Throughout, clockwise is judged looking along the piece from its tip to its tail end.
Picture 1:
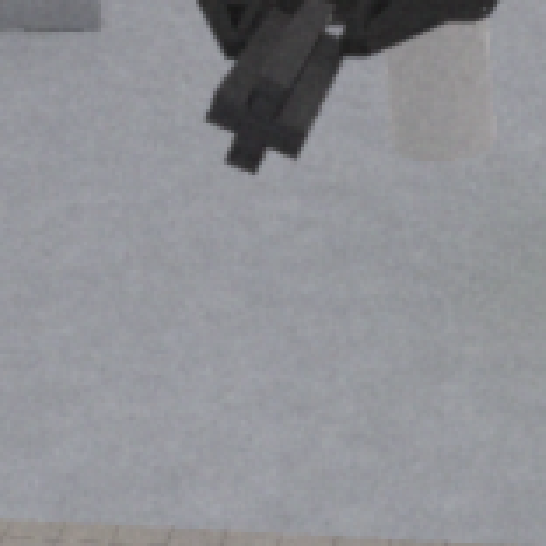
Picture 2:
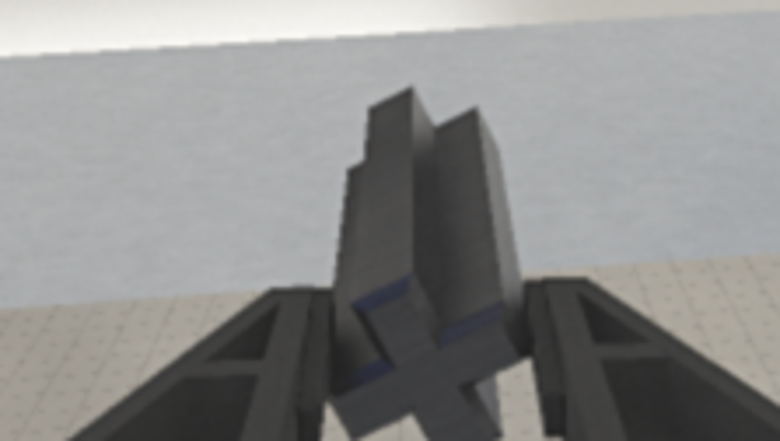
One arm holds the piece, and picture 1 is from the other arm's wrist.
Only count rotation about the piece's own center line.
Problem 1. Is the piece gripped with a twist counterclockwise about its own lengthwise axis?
no
